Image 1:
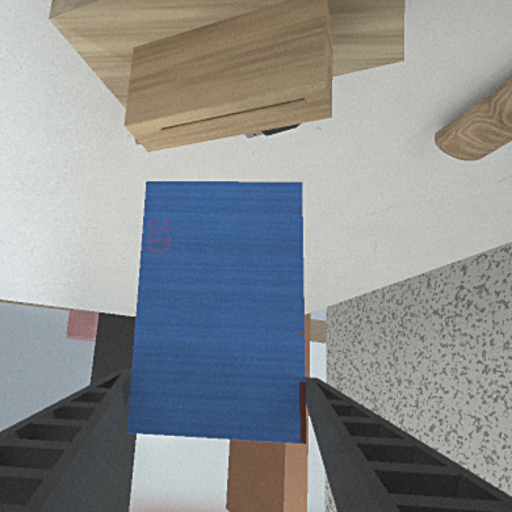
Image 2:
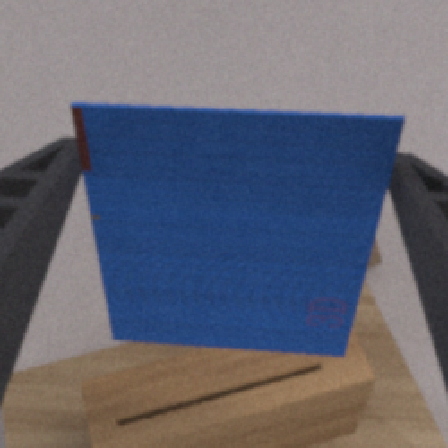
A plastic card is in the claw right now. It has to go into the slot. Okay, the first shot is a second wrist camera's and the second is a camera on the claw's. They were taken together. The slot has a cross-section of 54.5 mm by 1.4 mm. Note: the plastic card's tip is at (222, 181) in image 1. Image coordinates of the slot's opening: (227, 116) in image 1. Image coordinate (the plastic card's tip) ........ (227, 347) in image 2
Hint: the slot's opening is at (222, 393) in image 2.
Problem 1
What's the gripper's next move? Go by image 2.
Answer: Turn the plastic card 20° counterclockwise, as seen from its tail end. Then guide it straight in.
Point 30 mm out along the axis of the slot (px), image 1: (222, 192)
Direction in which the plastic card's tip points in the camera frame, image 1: [0.06, -0.97, 0.25]
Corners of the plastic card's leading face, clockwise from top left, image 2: (119, 337), (338, 353), (338, 357), (118, 341)
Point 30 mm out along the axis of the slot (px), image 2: (227, 338)
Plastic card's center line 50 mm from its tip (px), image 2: (230, 231)
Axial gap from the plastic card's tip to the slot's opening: 26 mm
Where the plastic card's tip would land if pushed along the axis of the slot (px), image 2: (222, 393)
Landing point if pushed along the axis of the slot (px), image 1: (227, 116)
